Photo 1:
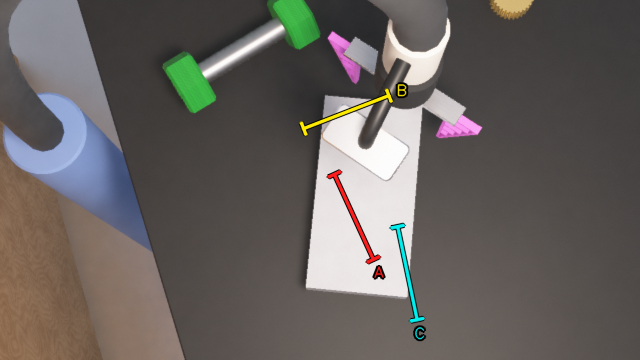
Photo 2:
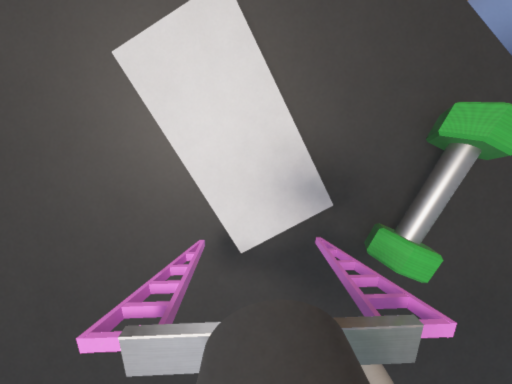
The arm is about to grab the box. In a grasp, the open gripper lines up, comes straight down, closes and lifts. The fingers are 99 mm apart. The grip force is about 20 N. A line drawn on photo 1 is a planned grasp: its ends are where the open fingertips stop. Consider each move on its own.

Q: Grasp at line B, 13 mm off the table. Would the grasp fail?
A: Yes.

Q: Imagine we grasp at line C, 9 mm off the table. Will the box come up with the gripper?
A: No
